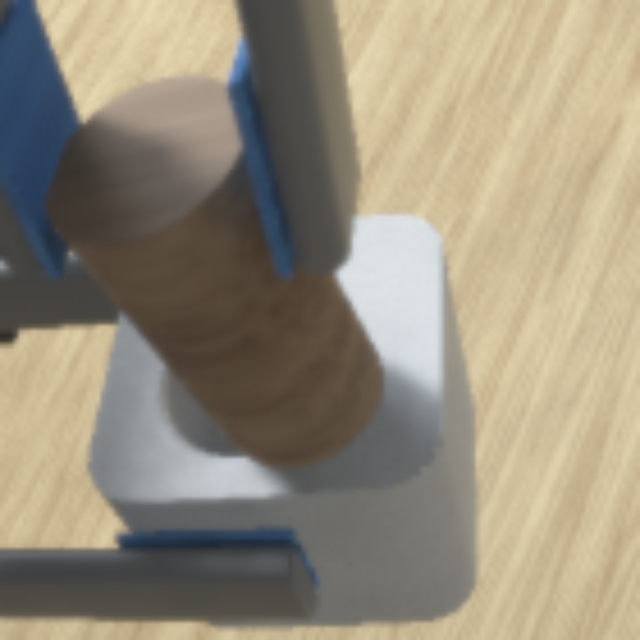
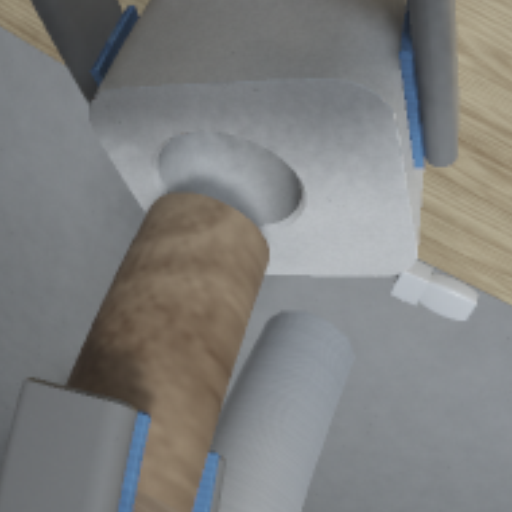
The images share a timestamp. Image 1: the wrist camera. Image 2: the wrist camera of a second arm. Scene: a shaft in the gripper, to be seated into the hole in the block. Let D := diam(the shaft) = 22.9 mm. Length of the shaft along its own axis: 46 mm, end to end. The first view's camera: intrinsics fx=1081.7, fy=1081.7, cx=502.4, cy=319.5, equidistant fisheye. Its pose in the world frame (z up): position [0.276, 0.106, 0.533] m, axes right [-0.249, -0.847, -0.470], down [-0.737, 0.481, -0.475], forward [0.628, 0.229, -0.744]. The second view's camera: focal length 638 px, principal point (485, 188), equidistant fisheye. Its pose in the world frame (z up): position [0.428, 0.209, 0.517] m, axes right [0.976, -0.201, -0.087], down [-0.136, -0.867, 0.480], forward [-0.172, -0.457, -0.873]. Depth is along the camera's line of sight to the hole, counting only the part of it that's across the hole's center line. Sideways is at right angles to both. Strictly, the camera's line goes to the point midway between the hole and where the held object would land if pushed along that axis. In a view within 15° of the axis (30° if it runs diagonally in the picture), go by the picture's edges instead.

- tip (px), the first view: (301, 391)
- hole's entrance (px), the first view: (247, 378)
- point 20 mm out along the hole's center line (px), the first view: (205, 284)
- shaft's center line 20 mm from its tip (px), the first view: (241, 304)
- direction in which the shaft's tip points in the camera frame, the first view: [0.20, 0.56, 0.80]
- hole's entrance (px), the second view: (226, 187)
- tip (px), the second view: (207, 239)
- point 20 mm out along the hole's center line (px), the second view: (196, 297)
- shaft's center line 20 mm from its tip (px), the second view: (167, 337)
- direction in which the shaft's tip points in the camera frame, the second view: [0.07, -0.71, 0.70]
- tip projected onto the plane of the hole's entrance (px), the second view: (213, 220)
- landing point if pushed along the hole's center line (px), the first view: (308, 408)
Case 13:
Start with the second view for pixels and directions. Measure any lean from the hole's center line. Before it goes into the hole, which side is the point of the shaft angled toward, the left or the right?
It's angled toward the right.
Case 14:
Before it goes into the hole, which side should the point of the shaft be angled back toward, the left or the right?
It should be angled back toward the left.
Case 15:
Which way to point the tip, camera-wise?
Toward the camera.
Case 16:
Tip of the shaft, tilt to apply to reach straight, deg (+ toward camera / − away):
4°
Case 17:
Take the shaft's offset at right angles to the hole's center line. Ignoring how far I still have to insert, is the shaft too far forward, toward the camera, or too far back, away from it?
It's too far back.
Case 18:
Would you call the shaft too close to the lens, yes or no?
No
